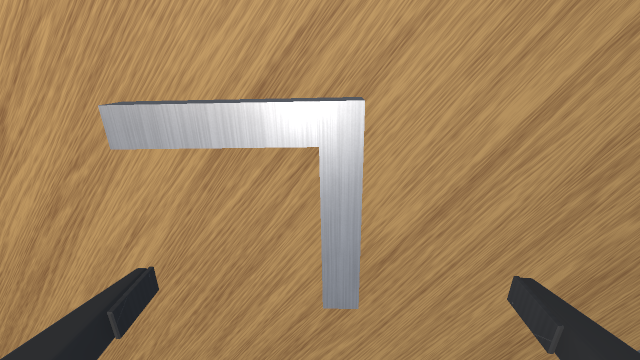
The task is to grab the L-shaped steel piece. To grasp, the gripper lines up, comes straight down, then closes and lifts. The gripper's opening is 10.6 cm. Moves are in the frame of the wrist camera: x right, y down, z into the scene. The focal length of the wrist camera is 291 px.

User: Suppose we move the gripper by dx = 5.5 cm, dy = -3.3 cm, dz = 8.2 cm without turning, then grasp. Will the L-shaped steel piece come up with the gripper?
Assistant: No

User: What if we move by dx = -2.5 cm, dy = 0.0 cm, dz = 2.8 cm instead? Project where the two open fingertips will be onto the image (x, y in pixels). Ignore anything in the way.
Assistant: [135, 254] and [399, 260]

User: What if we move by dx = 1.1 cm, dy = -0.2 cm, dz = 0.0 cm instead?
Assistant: [192, 272] and [546, 281]

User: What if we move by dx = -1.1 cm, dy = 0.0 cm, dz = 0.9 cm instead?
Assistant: [141, 268] and [457, 276]

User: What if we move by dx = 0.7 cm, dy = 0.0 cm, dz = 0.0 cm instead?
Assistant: [179, 277] and [532, 287]

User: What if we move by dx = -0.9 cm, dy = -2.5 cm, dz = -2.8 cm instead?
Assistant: [43, 206] and [556, 215]
